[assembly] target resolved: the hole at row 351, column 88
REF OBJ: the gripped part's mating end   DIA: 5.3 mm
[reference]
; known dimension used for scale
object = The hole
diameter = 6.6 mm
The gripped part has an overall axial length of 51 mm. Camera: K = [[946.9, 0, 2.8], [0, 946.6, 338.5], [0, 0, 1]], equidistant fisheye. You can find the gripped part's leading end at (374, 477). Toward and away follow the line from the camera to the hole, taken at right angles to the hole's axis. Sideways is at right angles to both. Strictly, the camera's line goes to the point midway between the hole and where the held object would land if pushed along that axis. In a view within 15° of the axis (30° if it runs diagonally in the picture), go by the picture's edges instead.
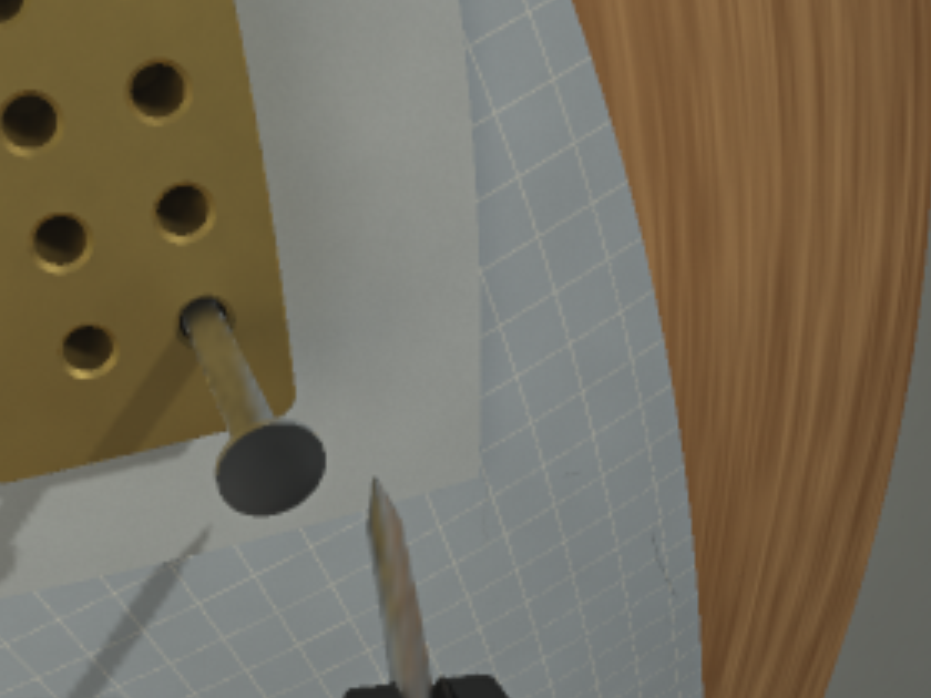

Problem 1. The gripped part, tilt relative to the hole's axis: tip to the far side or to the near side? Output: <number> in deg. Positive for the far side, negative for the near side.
-16
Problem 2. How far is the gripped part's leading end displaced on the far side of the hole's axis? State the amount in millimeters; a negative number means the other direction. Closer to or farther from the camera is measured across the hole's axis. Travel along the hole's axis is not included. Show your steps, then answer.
Tip at (374, 477), hole at (88, 351)
Gap along the axis ≈ 9.4 mm
Pushed straight in, it lands at (353, 440)
Its miss has a component of 189.7 px to the far side
Scale that way ≈ 6.0 px/mm
Offset = 189.7 / 6.0 = 31.6 mm
Answer: 31.6
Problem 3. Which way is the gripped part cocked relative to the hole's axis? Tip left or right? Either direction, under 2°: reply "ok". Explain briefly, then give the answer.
Tip at (374, 477)
30 mm back along its center line: (410, 679)
If it were straight, that would be at (457, 627)
The difference has a component of 56.8 px left
At about 8.34 px/mm, that's 56.8 / 8.34 = 6.8 mm
Its tail end leans asin(6.8 / 30) = 13° that way, so its tip points right
Answer: right
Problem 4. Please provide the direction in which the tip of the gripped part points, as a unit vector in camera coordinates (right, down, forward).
[0.06, -0.74, 0.67]
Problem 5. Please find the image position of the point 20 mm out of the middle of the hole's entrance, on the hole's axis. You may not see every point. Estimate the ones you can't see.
(106, 435)
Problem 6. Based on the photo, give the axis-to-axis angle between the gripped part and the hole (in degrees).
21
